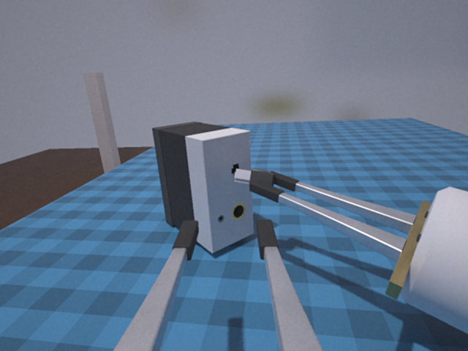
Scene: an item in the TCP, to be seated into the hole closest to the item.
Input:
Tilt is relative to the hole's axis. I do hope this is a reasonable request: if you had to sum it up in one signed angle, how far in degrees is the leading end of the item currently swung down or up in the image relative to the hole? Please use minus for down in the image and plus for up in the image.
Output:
-10°
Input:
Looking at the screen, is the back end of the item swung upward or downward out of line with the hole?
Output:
upward
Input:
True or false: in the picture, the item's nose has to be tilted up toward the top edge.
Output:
True
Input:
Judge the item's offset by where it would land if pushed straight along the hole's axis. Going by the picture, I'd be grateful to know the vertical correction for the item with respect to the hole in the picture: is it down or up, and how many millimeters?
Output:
Up, 4.6 mm
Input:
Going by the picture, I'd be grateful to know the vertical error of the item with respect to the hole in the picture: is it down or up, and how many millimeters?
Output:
Down, 4.6 mm
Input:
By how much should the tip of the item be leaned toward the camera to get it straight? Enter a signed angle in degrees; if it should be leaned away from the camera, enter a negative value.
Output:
-29°
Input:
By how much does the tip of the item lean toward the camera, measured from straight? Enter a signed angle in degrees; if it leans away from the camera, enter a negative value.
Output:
29°
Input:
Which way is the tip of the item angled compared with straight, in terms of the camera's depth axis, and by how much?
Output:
Toward the camera, 29°
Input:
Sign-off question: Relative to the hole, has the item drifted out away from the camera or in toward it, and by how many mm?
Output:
In toward the camera, 5.1 mm
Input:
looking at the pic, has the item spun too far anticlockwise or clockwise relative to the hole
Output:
clockwise
